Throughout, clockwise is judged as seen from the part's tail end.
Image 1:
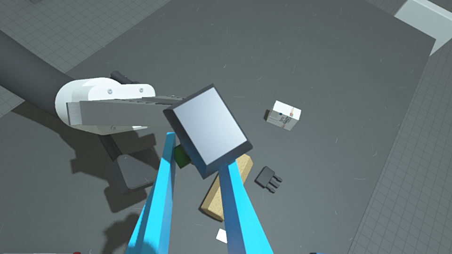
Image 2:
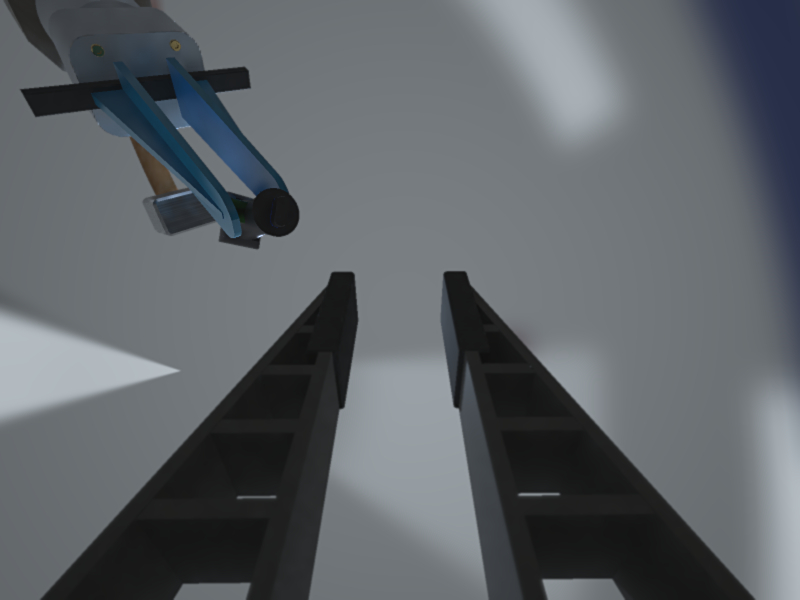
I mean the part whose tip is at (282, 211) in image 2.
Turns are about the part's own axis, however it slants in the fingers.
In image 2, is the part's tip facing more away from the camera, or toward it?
Toward

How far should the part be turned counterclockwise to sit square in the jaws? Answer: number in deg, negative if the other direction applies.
-32

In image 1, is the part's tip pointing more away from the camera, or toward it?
Away
